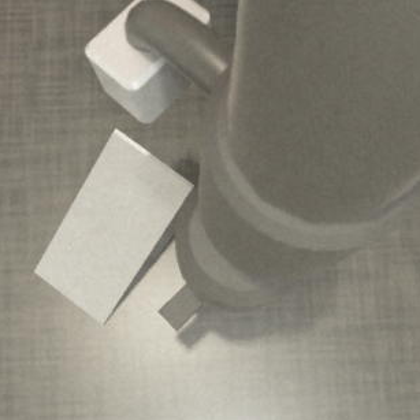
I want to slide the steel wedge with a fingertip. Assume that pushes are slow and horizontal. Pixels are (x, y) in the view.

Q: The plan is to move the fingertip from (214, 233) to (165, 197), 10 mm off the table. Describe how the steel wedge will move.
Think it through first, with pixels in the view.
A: In the view, it goes mostly left.
The center of mass is at (125, 217).
The push's line passes above the center of mass.
Pushing left, above the center of mass, turns it counterclockwise.
Answer: It slides, and turns counterclockwise by about 20° (seen from above).
